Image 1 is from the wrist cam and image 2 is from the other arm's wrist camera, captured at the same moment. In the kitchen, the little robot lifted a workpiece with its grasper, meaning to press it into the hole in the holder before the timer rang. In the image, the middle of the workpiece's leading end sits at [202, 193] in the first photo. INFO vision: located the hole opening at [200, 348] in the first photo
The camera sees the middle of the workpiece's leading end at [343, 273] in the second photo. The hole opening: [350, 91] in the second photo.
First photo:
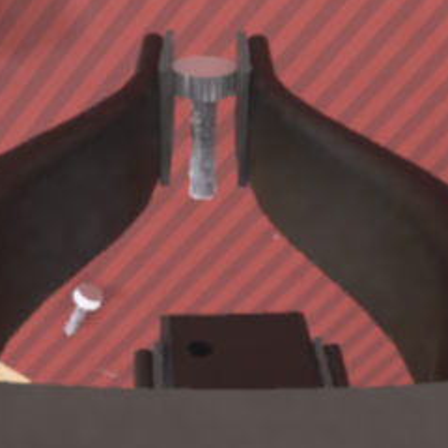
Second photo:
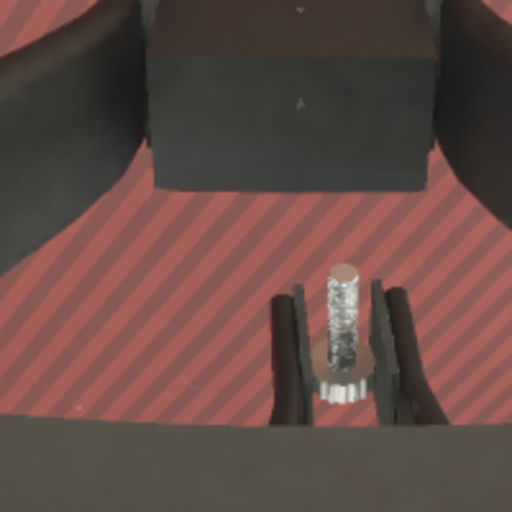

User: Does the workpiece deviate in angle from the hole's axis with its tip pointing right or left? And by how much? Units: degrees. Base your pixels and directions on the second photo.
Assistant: left, 1 deg
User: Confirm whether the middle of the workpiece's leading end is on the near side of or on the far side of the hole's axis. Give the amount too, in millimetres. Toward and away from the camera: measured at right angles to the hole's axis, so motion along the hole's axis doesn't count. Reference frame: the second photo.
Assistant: far side, 2.4 mm
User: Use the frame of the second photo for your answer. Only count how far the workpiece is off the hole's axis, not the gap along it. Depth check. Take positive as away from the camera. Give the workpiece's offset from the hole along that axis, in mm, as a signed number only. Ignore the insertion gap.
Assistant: +2.4
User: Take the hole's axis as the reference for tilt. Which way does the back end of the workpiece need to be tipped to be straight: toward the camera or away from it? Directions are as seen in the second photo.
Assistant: The back end needs to be tipped toward the camera.
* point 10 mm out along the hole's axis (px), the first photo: [201, 302]
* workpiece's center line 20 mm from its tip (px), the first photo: [204, 68]
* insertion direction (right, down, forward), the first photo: [-0.04, 0.95, 0.31]
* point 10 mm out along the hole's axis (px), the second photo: [347, 164]
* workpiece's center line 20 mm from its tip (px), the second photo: [341, 376]
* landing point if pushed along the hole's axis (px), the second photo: [352, 80]
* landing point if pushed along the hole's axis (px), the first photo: [197, 339]
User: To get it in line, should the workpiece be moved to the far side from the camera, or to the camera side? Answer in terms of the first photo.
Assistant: To the camera side, 2.4 mm.
